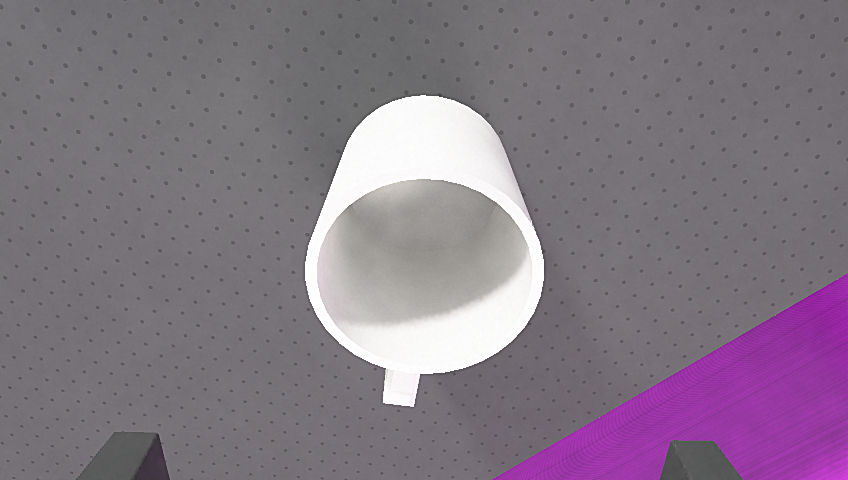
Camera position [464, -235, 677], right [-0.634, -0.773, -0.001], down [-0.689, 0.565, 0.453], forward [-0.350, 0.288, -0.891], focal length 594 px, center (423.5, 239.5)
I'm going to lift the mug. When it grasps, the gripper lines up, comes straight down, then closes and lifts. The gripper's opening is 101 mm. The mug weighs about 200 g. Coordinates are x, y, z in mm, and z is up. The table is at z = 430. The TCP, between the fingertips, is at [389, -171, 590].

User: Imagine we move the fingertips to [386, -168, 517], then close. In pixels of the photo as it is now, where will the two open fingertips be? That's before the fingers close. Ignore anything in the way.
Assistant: [257, 295] and [574, 301]

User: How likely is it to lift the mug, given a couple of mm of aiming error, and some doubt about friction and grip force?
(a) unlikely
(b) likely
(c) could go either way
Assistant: c

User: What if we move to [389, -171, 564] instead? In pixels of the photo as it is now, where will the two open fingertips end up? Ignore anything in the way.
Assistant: [210, 383] and [621, 389]

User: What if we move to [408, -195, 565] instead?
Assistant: [217, 281] and [673, 288]

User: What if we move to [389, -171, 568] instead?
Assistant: [203, 396] and [627, 403]

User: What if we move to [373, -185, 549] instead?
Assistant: [305, 357] and [679, 363]
